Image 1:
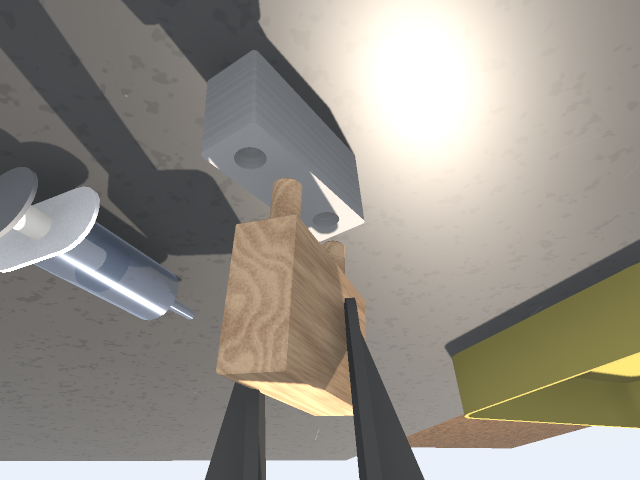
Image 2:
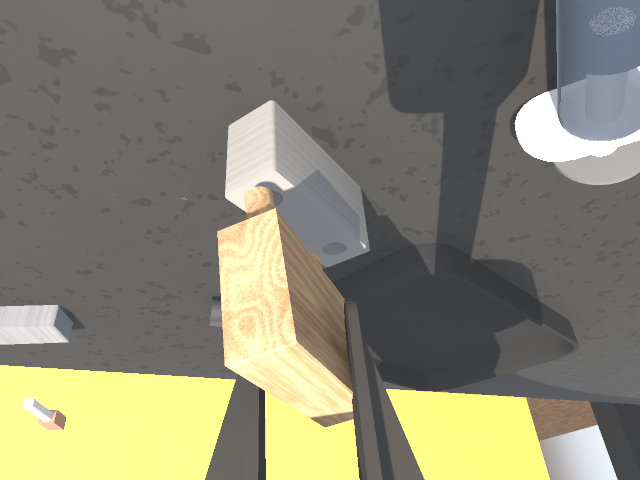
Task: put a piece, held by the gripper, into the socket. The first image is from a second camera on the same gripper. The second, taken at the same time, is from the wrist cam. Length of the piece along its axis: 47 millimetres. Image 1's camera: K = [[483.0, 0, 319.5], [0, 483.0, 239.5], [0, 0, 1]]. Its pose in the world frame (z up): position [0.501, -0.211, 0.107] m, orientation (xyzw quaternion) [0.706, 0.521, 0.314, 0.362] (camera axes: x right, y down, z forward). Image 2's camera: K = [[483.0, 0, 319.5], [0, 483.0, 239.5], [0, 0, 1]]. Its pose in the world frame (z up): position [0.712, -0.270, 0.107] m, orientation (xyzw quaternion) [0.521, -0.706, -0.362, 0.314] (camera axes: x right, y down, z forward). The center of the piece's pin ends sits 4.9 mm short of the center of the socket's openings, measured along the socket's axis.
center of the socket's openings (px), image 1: [291, 192]
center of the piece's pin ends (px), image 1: [312, 218]
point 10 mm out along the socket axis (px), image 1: [293, 222]
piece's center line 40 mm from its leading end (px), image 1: [305, 366]
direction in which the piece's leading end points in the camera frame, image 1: [0.04, -0.88, 0.47]
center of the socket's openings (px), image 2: [304, 226]
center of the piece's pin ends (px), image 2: [285, 230]
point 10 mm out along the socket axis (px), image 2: [306, 254]
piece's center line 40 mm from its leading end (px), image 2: [308, 363]
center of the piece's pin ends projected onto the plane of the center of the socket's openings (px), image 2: [285, 215]
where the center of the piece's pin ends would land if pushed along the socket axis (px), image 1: [311, 203]
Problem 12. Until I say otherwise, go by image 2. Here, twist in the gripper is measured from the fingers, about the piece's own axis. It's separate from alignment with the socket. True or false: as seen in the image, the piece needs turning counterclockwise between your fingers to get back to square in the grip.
False
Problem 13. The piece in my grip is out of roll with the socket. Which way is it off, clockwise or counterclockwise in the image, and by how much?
Clockwise, by 13°.
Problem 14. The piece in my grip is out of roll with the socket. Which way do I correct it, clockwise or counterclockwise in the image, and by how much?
Counterclockwise, by 13°.
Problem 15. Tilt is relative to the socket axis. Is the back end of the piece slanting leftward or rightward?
It slants rightward.
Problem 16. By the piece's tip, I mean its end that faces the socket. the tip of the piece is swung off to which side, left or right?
left
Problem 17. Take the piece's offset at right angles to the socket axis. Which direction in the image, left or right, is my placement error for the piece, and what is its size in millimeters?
Left, 5.4 mm
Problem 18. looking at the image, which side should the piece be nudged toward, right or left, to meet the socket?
right
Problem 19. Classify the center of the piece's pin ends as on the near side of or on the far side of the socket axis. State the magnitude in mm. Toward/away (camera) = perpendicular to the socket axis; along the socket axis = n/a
near side, 5.6 mm
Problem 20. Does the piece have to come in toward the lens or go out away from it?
out
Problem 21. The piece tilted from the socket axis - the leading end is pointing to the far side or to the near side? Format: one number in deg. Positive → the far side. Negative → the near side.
5
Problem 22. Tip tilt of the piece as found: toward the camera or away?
As found, the tip is tilted 5° away from the camera.
